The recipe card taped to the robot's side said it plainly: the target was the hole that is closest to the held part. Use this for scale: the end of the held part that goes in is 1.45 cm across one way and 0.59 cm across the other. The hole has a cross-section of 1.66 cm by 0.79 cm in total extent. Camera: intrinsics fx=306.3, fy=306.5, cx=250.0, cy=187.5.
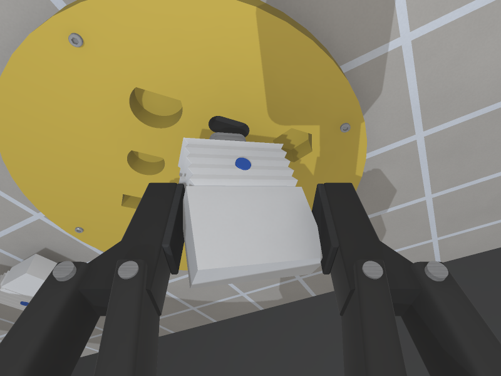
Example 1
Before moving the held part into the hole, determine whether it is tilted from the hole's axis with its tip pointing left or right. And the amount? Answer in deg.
left, 11°

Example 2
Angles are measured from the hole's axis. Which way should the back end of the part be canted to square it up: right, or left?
It should be canted left.

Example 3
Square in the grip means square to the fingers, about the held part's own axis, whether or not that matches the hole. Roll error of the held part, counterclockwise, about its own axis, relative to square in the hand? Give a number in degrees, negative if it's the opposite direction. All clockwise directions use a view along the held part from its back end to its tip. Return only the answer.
-18

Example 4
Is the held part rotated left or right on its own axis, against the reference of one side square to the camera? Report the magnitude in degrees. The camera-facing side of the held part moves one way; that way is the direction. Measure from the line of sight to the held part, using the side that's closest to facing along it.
right, 25°

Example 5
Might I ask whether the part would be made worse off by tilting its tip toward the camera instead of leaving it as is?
Yes

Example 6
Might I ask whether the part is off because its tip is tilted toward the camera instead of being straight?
Yes

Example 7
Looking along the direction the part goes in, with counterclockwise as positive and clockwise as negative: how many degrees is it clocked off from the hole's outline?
4°

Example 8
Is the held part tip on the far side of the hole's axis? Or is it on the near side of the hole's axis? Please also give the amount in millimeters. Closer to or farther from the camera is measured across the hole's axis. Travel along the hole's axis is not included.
far side, 2 mm
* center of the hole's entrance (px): [229, 127]
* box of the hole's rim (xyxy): [208, 115, 249, 138]
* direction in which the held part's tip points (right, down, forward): [-0.23, -0.79, 0.56]
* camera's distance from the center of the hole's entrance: 12.3 cm
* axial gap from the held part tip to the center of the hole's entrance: 4 mm
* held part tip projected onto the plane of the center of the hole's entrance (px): [227, 131]
